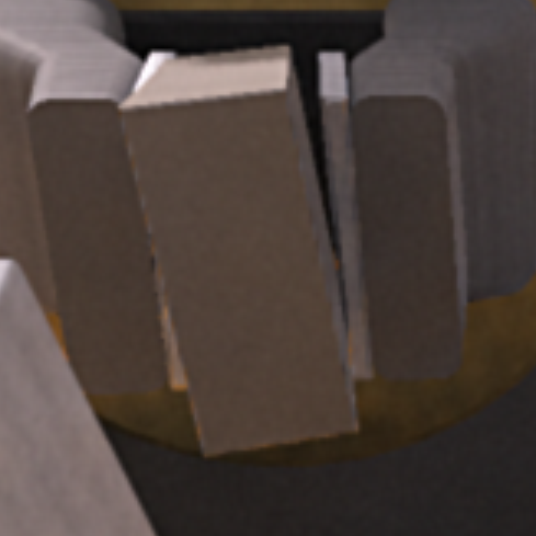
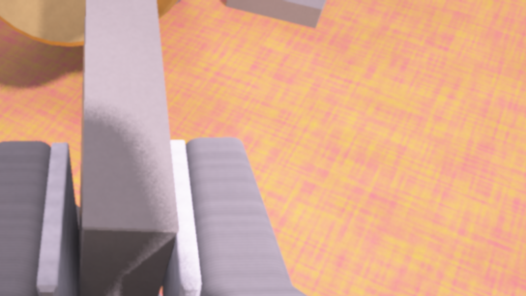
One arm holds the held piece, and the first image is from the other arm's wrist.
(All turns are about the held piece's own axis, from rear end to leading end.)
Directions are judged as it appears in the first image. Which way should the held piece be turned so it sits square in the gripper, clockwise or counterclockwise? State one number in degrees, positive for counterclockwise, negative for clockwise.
-6

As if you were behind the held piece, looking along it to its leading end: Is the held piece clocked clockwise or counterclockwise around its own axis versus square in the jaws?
clockwise

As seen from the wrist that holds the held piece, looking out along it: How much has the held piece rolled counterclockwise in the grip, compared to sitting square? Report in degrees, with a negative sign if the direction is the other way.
-6

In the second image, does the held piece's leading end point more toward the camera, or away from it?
away

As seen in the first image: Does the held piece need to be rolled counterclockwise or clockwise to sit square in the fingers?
clockwise

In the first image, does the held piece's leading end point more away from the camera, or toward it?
toward
